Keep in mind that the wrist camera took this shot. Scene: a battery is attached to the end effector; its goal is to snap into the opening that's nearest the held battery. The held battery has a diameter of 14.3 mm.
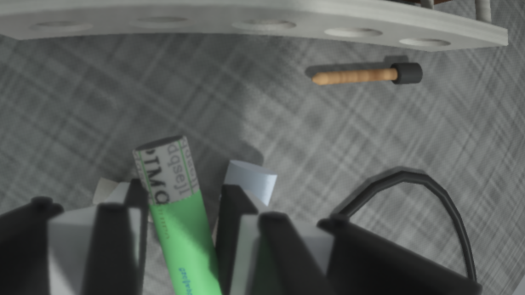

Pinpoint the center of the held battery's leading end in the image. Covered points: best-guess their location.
[158, 142]
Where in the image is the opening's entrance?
[162, 22]
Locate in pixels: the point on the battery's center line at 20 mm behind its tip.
[178, 213]
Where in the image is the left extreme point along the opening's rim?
[134, 23]
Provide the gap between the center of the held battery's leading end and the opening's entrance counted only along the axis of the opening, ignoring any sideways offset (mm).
32 mm
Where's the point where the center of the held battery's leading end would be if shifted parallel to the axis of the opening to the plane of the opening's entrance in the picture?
[157, 20]
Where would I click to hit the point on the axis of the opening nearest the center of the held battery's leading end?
[163, 140]
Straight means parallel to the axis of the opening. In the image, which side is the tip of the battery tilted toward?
Left
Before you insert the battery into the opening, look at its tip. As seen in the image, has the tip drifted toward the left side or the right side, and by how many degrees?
The left side, 14.9 degrees
